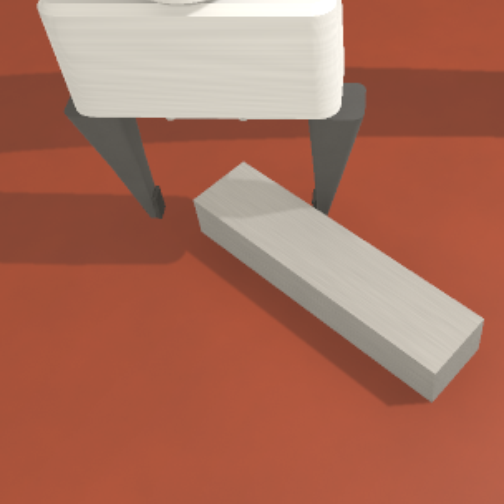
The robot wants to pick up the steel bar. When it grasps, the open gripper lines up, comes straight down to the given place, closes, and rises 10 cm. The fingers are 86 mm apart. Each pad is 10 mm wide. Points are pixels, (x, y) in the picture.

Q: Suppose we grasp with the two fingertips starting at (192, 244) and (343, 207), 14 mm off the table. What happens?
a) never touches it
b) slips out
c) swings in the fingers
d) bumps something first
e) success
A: c
